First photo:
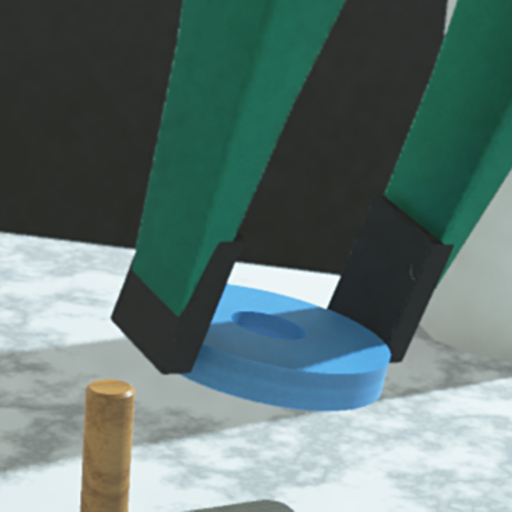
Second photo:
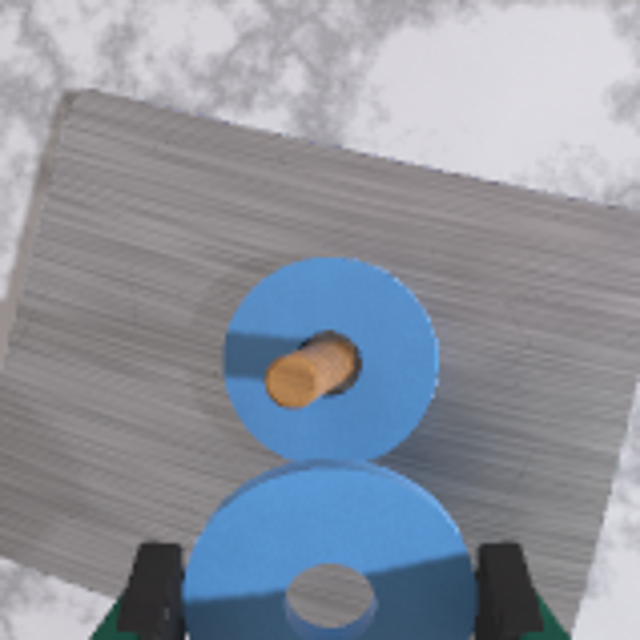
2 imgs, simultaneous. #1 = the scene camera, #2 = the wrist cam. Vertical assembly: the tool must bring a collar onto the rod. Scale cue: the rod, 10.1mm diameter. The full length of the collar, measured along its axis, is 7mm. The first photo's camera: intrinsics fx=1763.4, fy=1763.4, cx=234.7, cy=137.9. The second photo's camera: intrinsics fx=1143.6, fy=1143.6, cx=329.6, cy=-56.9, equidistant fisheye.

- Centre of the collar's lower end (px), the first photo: [259, 361]
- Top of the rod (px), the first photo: [110, 386]
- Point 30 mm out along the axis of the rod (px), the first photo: [117, 244]
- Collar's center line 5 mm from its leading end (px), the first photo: [265, 337]
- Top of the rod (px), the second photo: [291, 382]
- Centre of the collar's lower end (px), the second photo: [330, 588]
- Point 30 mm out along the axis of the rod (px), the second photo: [257, 399]
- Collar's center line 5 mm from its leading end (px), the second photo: [330, 599]
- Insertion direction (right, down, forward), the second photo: [0.14, 0.28, 0.95]
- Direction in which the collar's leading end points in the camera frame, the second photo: [0.00, 0.20, 0.98]
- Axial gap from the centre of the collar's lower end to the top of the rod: 15 mm
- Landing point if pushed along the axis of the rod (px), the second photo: [341, 568]
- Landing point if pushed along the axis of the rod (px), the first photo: [254, 434]
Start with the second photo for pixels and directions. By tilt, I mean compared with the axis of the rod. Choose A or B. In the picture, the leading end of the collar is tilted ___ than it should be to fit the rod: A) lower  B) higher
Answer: B
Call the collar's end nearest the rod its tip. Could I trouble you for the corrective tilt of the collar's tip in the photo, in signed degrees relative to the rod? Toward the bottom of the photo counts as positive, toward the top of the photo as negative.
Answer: +5.0°
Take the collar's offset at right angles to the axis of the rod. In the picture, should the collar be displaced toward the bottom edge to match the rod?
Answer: No
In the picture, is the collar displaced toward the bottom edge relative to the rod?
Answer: Yes
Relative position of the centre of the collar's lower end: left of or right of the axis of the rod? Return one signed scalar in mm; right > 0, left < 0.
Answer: +9
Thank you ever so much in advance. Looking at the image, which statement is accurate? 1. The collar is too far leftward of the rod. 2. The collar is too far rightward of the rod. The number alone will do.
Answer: 2
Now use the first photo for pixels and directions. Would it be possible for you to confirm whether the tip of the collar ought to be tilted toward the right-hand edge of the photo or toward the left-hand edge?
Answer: It ought to be tilted toward the right-hand edge.
